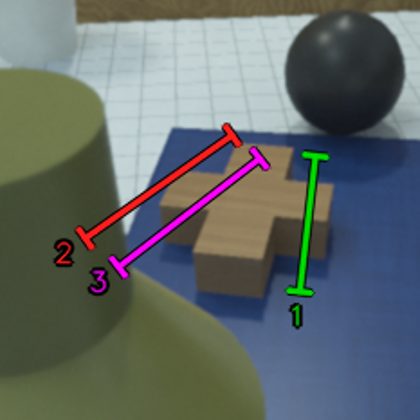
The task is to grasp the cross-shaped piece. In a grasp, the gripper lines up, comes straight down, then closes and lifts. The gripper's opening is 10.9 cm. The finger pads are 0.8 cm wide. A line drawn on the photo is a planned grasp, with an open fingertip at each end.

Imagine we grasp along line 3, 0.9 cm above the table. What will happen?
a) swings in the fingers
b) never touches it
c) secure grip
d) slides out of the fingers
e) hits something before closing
c
